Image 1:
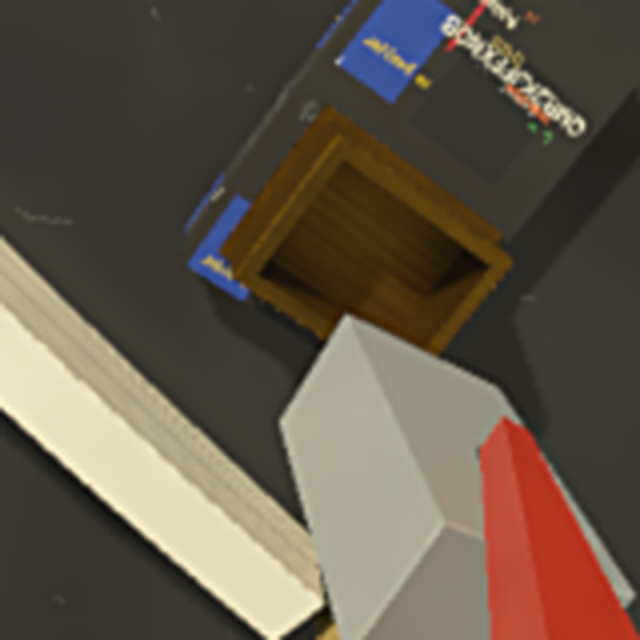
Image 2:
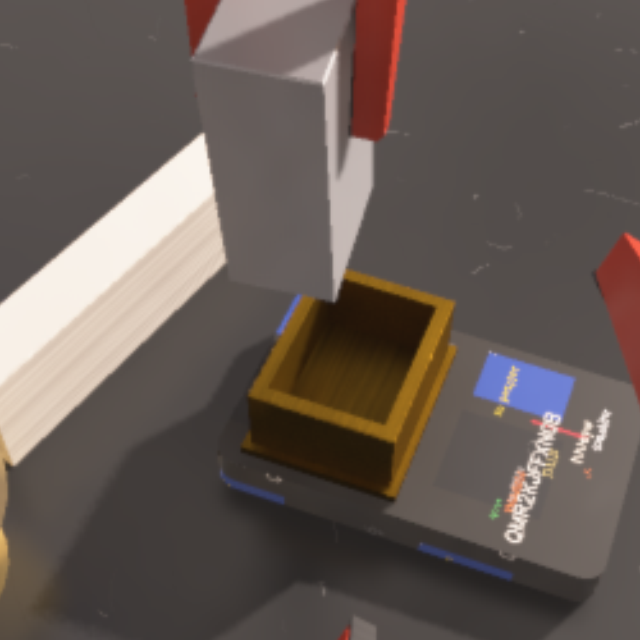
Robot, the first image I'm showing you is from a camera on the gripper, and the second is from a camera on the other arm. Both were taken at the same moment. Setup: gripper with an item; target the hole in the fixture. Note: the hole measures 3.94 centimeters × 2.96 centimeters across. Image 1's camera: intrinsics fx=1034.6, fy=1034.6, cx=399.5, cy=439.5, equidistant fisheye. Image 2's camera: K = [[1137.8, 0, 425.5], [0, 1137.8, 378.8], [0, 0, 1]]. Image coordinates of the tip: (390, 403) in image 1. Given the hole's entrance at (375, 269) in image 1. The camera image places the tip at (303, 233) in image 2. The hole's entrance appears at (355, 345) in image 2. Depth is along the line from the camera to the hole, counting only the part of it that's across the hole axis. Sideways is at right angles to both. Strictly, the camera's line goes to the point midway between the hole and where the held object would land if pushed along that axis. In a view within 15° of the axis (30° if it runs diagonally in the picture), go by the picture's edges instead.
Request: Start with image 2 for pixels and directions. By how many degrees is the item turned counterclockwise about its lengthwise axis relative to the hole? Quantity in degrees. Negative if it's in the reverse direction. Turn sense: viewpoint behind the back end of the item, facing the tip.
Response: +6.3

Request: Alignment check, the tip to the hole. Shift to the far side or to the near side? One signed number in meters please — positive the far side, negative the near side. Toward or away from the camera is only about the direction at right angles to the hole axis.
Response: +0.0004

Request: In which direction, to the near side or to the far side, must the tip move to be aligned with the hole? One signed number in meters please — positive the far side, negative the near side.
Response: +0.0004

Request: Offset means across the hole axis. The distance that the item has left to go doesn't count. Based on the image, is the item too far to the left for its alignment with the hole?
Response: Yes

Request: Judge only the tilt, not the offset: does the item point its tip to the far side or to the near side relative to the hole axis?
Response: far side
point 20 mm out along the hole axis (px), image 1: (391, 302)
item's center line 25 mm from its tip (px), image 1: (426, 479)
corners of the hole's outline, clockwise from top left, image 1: (343, 158), (491, 266), (405, 372), (256, 274)
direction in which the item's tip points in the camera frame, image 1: [-0.23, -0.50, 0.83]
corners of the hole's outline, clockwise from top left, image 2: (328, 273), (437, 306), (385, 425), (267, 387)
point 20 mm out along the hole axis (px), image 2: (357, 292)
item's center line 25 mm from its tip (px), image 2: (296, 153)
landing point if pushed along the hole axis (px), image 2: (304, 346)
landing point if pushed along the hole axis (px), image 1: (361, 324)

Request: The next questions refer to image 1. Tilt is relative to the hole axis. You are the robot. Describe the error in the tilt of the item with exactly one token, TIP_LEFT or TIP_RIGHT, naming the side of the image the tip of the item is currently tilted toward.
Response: TIP_LEFT
